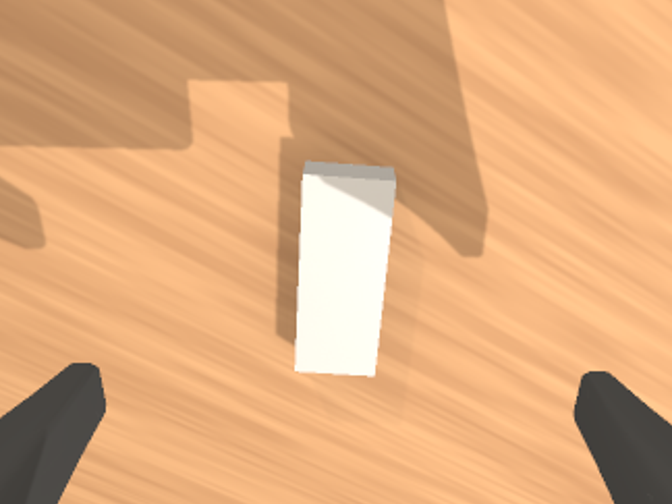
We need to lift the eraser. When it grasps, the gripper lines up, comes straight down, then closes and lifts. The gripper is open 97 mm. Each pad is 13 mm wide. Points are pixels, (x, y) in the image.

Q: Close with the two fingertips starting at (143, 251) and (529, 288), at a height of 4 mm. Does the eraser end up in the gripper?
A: Yes
